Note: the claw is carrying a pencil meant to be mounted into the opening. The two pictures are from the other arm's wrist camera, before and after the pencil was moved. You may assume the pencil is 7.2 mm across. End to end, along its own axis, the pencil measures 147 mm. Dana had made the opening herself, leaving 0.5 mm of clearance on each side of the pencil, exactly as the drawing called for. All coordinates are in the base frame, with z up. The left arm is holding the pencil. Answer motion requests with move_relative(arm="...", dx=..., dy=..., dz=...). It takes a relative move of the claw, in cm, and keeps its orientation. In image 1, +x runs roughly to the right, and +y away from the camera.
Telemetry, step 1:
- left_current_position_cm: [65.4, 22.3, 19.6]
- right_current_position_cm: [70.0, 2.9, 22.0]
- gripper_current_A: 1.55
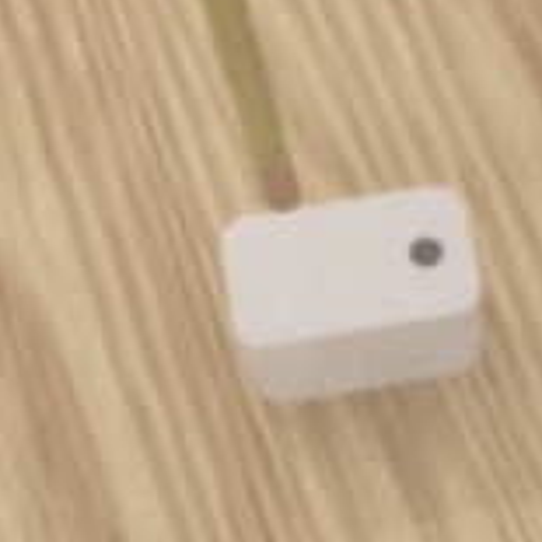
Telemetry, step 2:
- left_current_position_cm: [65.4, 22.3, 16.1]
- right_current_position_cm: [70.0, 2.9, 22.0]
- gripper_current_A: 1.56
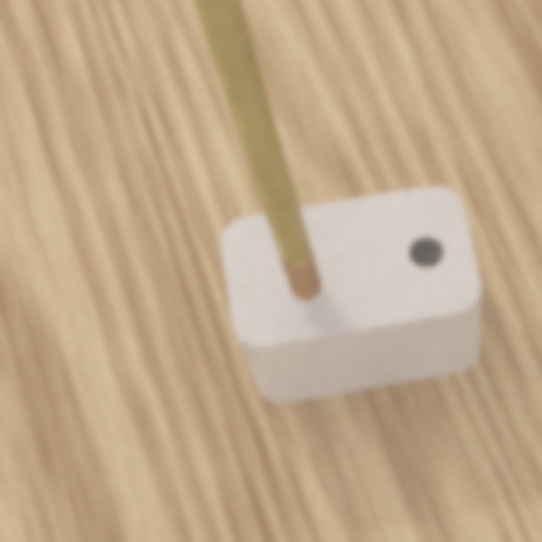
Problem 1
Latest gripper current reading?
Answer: 1.56 A

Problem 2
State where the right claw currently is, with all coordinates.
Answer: [70.0, 2.9, 22.0]
